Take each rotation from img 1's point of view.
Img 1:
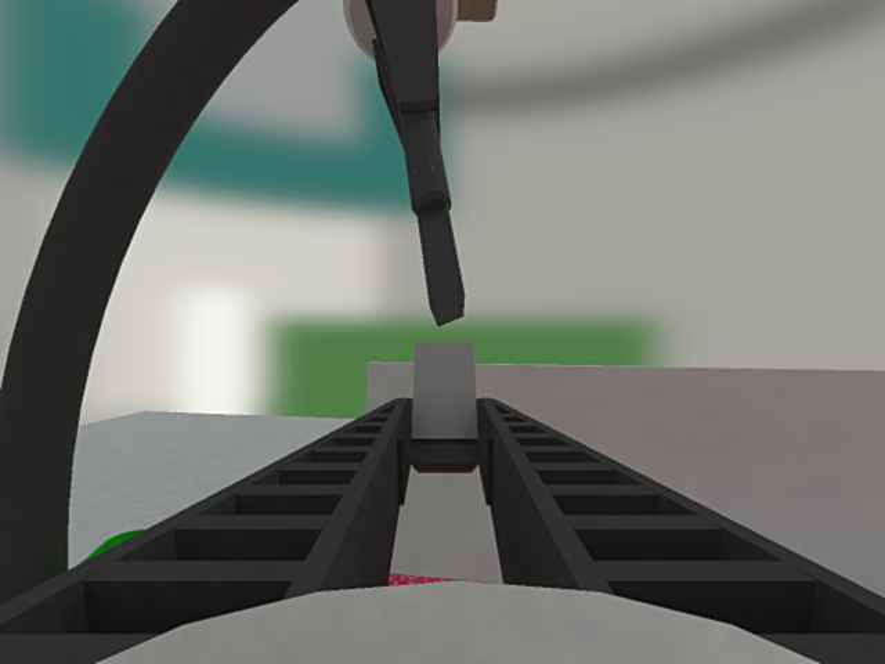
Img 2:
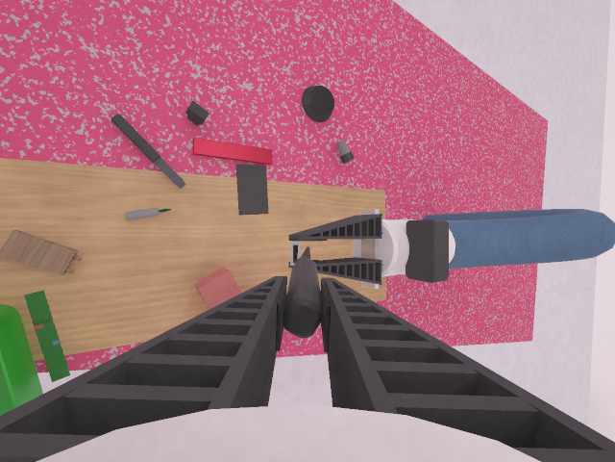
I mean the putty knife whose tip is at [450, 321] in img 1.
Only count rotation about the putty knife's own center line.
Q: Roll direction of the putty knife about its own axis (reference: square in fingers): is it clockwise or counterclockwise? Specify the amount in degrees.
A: Counterclockwise, 28°

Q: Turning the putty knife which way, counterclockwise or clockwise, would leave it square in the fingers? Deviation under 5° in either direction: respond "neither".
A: Clockwise
